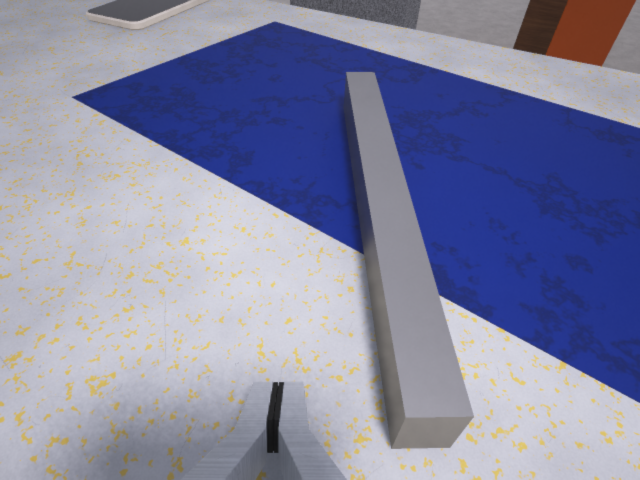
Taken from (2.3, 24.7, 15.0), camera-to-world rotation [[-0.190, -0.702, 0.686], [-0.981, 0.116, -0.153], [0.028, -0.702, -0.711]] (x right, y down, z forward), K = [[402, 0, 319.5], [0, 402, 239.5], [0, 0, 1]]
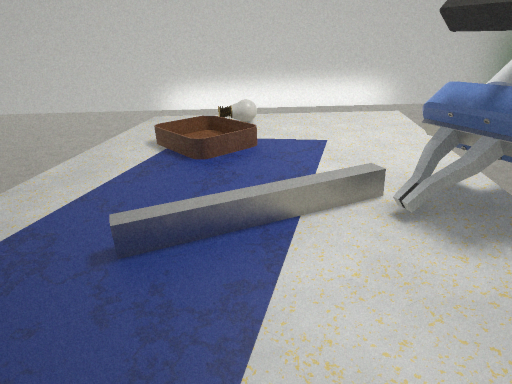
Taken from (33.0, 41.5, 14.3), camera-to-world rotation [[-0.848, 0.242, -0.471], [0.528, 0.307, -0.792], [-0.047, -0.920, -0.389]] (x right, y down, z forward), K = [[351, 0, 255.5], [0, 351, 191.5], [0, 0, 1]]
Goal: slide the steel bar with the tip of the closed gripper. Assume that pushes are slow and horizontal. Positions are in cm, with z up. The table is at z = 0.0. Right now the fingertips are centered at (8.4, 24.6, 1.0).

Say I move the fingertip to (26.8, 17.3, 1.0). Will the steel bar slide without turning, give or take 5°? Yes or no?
Yes
